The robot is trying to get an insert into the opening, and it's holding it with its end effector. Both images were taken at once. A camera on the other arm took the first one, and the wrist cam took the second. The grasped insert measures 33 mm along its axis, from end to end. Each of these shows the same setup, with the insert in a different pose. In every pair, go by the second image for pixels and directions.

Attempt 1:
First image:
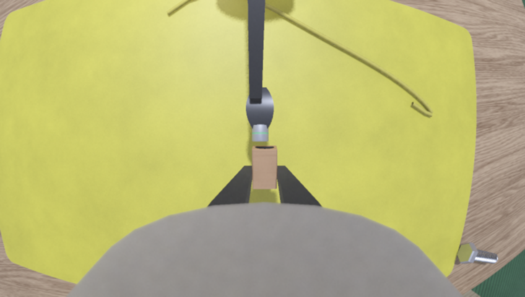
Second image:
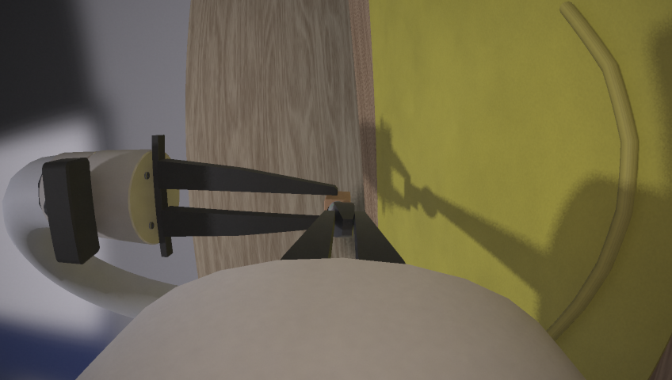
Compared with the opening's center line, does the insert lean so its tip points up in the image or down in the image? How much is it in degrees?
0°
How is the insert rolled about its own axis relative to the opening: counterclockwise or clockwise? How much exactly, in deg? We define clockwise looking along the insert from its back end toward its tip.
2° clockwise
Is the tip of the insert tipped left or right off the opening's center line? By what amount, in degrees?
10° left
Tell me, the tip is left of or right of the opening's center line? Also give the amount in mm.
0.3 mm right
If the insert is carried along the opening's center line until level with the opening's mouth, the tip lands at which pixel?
(337,207)
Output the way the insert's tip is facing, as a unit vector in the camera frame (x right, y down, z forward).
[-0.14, -0.21, 0.97]

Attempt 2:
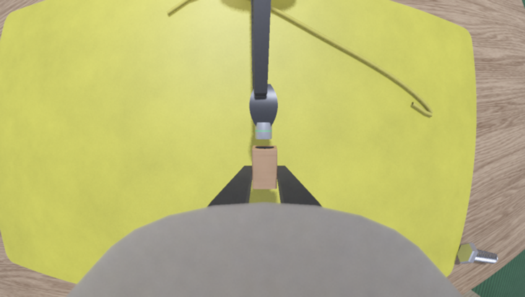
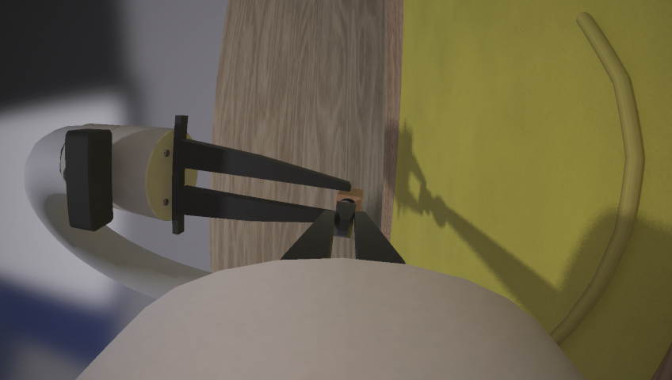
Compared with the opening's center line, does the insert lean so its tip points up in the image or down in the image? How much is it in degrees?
1° up
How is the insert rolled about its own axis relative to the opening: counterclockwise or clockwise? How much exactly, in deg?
1° clockwise
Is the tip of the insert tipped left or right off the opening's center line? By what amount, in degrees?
5° left
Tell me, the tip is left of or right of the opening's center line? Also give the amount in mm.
1.2 mm left
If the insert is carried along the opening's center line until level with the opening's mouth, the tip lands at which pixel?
(345,206)
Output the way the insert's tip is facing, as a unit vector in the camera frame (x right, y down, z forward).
[0.03, -0.22, 0.98]

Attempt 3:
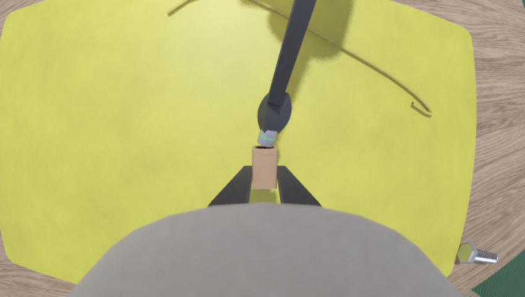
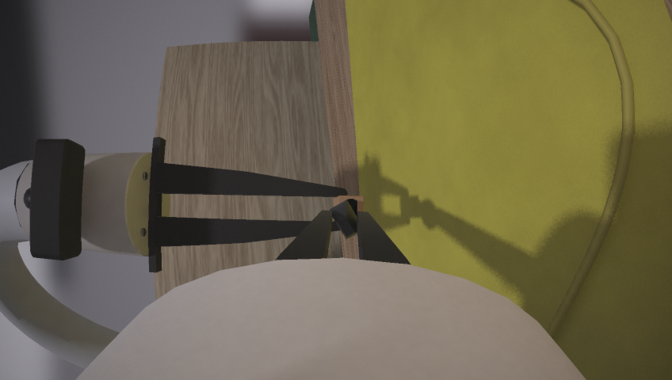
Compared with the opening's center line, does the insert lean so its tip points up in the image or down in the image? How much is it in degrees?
16° up
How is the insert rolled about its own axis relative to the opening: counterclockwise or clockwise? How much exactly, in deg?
32° counterclockwise
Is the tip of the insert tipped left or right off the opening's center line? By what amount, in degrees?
8° right
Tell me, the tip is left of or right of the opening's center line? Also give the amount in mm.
2.9 mm left
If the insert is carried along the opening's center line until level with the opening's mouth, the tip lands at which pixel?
(345,209)
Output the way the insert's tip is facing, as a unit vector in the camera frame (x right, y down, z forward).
[0.03, -0.22, 0.98]

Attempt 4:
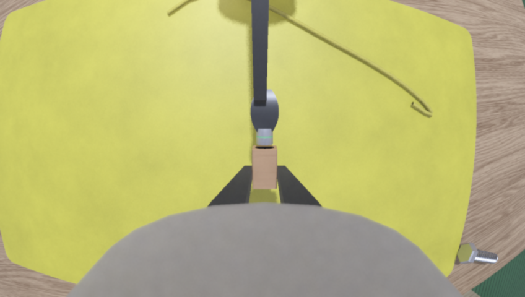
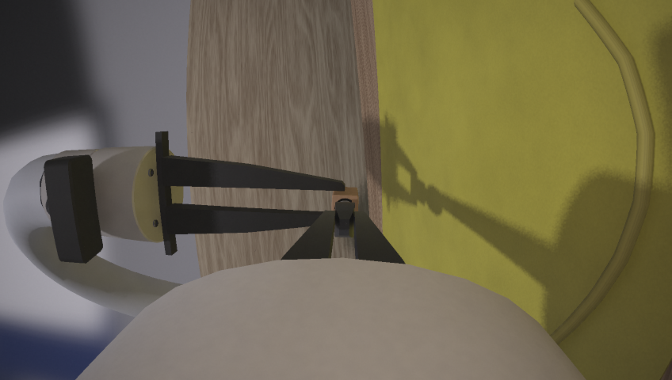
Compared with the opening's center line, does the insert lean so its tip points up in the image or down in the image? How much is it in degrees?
0°
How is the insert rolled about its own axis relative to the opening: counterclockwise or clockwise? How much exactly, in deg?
0°
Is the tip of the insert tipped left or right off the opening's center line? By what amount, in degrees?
0°
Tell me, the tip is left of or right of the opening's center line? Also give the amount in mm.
0.0 mm
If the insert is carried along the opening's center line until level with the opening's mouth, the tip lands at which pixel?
(344,208)
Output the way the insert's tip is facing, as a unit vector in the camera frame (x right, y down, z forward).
[0.03, -0.22, 0.98]

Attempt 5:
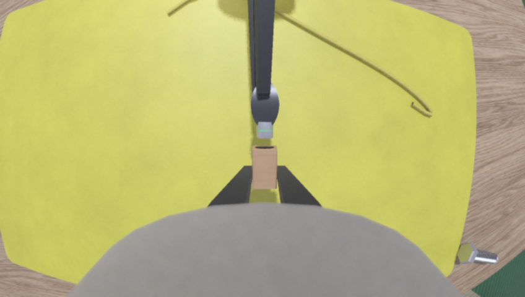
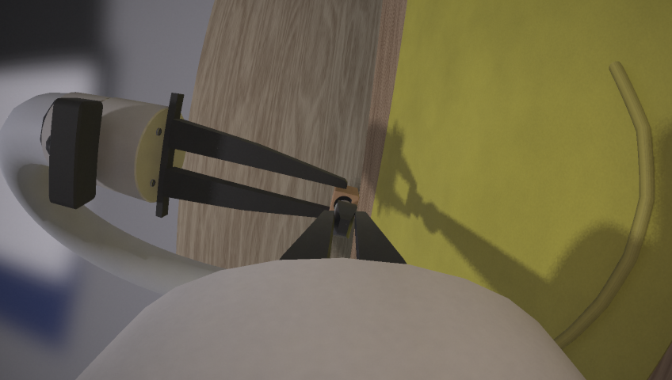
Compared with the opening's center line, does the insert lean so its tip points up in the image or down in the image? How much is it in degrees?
0°
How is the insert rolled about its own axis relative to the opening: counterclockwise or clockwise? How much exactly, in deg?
0°
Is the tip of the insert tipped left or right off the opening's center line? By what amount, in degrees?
0°
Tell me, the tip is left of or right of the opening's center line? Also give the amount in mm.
0.0 mm
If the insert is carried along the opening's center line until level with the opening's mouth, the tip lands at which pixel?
(343,206)
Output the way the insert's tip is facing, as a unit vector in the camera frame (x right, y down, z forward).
[0.02, -0.23, 0.97]

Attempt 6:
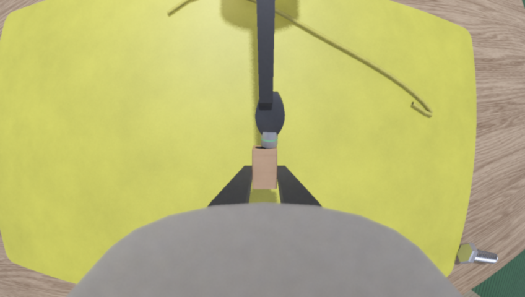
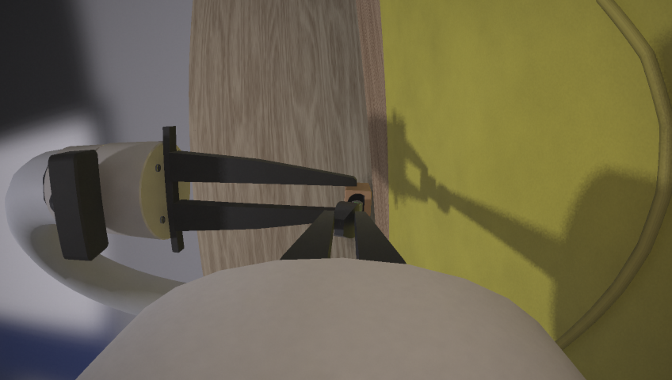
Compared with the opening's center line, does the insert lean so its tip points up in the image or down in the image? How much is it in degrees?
1° up
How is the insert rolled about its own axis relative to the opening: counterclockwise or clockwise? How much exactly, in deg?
1° clockwise
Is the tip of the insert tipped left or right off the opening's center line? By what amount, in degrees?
17° right
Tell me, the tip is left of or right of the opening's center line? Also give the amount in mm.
0.1 mm left
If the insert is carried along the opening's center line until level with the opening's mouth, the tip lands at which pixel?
(357,208)
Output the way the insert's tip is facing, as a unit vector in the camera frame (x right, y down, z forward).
[0.32, -0.22, 0.92]
